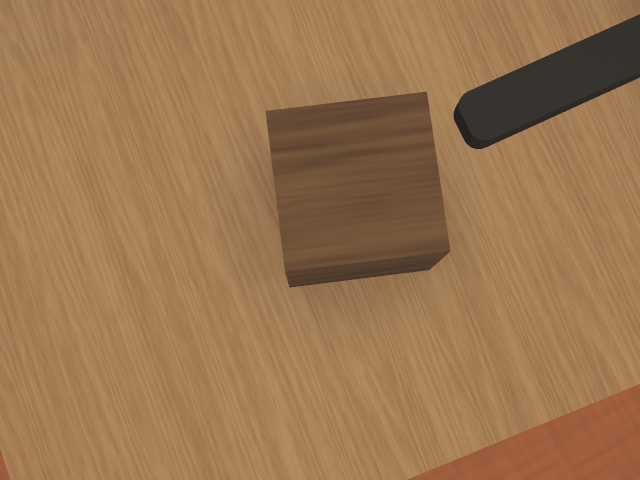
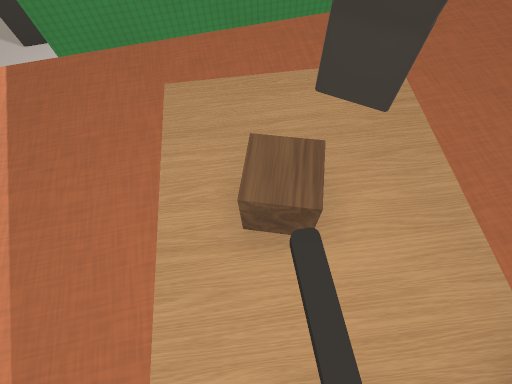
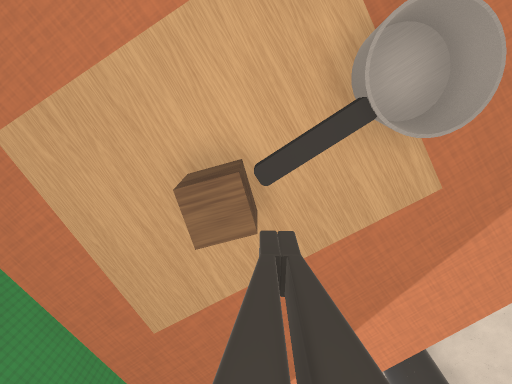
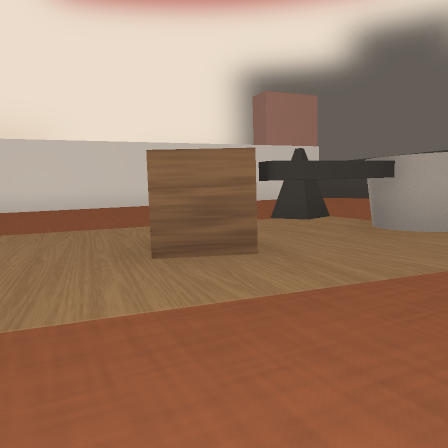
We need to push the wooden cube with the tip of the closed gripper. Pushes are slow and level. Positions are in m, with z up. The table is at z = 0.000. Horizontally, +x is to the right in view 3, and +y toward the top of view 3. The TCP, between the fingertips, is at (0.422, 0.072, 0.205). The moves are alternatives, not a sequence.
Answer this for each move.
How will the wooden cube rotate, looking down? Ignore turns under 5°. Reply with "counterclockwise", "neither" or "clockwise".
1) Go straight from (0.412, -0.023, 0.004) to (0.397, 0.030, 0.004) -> counterclockwise
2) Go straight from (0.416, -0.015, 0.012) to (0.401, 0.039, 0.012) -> counterclockwise
